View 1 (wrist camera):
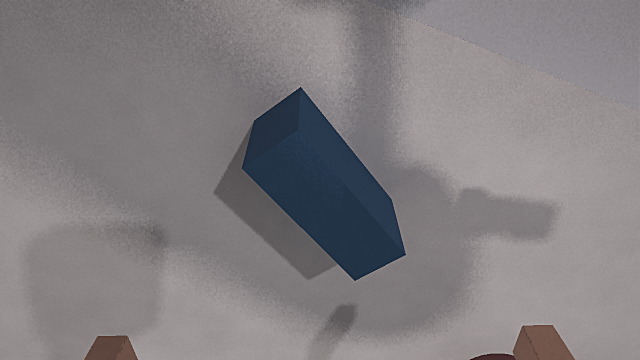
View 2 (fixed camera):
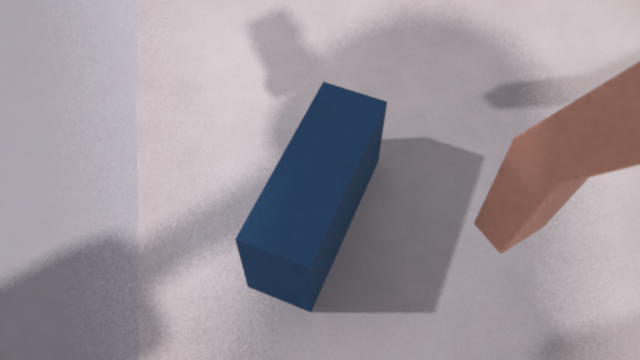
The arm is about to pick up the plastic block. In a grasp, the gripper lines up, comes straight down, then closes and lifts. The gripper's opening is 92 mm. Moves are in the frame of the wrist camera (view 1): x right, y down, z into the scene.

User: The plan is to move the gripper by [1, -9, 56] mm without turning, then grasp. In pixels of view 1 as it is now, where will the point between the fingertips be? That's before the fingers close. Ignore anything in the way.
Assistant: [325, 262]

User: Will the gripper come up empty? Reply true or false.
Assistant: true
